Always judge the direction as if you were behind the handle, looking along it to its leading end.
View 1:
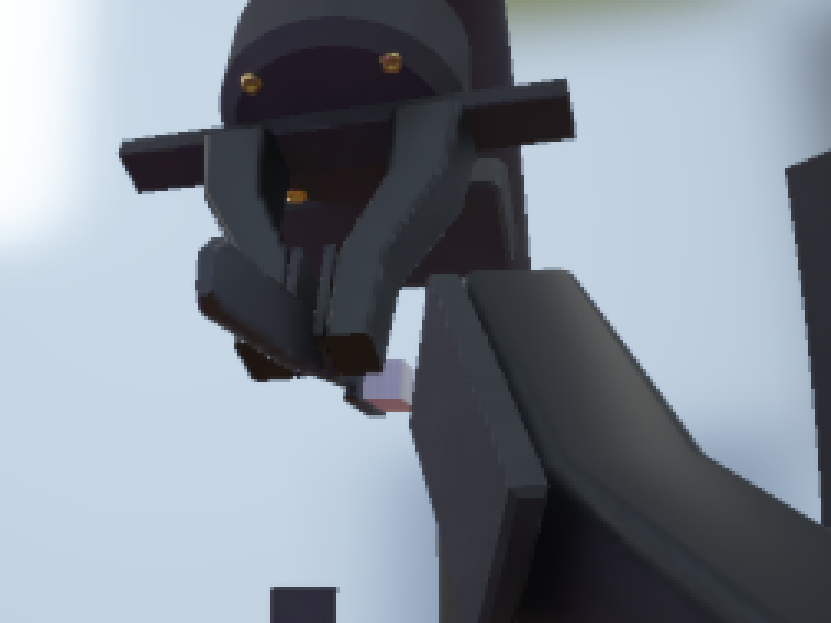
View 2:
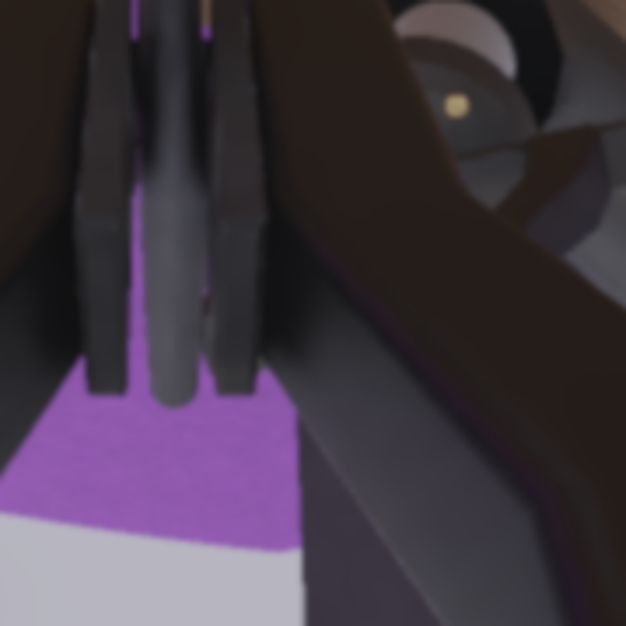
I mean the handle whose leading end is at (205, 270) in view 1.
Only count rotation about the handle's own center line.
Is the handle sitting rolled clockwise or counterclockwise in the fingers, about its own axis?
Counterclockwise
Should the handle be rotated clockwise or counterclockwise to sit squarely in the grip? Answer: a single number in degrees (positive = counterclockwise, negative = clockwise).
-4
